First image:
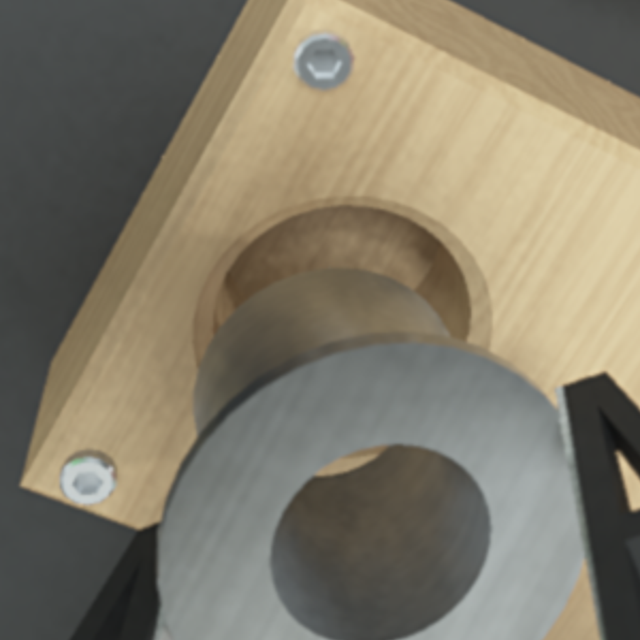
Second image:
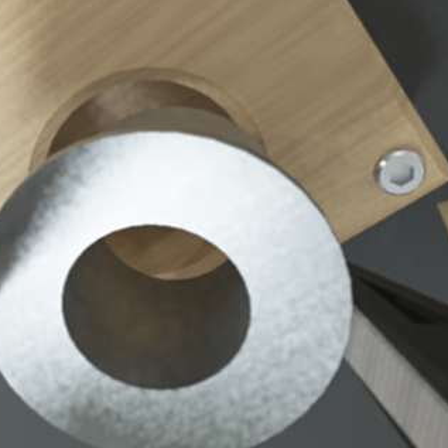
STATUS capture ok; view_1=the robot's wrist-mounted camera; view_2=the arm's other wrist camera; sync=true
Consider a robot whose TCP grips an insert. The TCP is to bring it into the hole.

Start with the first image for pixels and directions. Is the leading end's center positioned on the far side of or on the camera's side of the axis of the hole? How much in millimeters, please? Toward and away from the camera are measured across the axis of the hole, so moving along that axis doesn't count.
far side, 1 mm
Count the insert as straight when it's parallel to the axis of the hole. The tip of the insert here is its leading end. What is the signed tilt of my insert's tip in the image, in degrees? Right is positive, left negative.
-7°
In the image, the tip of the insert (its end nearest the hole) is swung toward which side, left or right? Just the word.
left
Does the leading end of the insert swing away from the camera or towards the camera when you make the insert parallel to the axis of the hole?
towards
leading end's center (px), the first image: (328, 392)
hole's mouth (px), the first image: (344, 332)
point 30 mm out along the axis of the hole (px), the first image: (368, 522)
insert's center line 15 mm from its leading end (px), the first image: (357, 475)
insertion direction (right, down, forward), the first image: [-0.12, -0.33, 0.94]
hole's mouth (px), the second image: (146, 186)
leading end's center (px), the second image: (171, 212)
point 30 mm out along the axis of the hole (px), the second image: (163, 282)
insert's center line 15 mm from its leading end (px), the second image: (161, 264)
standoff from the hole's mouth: 9 mm
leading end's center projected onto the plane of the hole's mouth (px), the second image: (165, 187)
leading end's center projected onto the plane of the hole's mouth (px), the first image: (323, 341)
